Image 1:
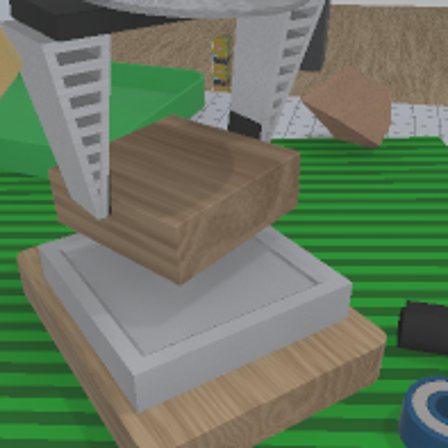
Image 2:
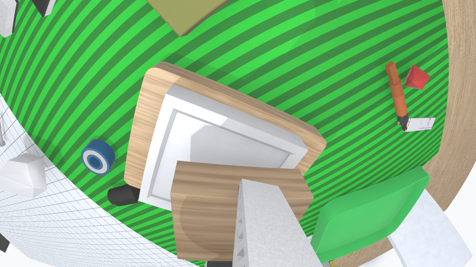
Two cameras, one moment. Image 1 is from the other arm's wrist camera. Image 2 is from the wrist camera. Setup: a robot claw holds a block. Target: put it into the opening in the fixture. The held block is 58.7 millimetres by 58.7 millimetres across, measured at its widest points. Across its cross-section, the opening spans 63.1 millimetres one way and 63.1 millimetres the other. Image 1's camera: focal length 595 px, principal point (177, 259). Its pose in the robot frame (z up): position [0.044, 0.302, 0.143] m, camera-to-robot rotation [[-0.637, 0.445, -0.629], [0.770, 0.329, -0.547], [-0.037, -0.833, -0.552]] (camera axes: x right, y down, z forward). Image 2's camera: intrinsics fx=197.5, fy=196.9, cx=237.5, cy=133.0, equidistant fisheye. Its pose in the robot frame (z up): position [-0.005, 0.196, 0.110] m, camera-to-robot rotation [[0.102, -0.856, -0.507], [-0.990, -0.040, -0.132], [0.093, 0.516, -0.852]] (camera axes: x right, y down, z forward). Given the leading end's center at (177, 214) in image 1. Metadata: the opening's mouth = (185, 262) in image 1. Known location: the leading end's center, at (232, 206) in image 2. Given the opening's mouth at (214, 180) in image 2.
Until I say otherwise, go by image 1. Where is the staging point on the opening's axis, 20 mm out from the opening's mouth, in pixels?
(183, 211)

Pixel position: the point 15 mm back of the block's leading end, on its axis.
(174, 175)

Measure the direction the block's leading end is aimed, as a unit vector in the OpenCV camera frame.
[0.07, 0.82, 0.57]

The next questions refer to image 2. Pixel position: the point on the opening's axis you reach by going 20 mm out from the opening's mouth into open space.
(214, 209)

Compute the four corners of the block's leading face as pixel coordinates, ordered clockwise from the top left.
(177, 159), (298, 168), (267, 233), (179, 231)

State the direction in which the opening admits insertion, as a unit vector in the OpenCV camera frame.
[-0.09, -0.52, 0.85]

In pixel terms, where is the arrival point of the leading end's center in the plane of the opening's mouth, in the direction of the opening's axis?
(230, 191)

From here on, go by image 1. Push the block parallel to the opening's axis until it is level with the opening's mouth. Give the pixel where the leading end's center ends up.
(178, 242)

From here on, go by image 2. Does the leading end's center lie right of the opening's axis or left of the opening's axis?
right

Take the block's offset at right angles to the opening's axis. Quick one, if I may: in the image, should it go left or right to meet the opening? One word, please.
left

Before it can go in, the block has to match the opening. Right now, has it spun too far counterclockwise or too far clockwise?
counterclockwise

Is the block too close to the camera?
No.

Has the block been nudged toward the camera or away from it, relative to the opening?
Away from it

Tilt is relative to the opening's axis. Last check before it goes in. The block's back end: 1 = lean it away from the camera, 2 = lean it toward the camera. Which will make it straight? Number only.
1

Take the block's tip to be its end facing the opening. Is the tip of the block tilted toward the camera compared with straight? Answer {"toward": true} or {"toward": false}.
{"toward": false}

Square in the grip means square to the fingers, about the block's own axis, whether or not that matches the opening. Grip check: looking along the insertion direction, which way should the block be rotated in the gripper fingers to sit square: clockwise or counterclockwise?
Clockwise

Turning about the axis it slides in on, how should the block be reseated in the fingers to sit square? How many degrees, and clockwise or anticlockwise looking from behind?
6.7 degrees clockwise

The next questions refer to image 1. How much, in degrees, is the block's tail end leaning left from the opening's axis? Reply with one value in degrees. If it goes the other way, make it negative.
1.8

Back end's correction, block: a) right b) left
a
